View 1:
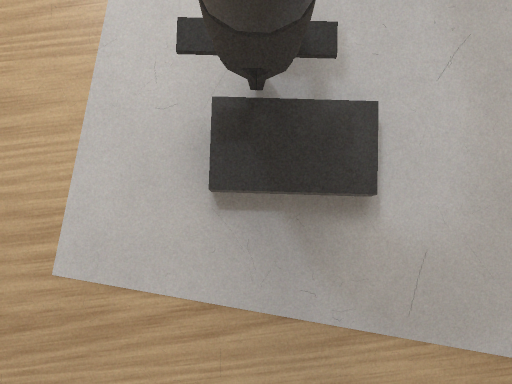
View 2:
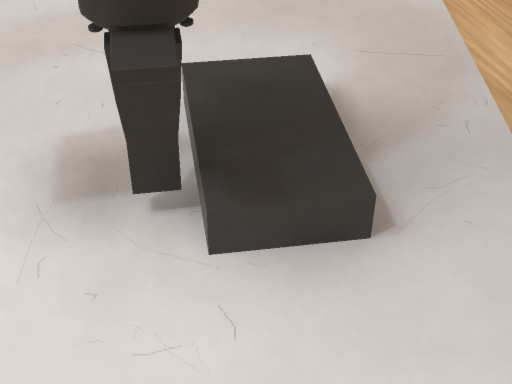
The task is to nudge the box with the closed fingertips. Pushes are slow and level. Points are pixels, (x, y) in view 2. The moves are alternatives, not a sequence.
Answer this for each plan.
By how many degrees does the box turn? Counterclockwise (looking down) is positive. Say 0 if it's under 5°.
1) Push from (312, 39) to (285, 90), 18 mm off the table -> 0
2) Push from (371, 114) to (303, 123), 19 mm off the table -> 0
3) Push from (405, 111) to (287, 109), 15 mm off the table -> 19
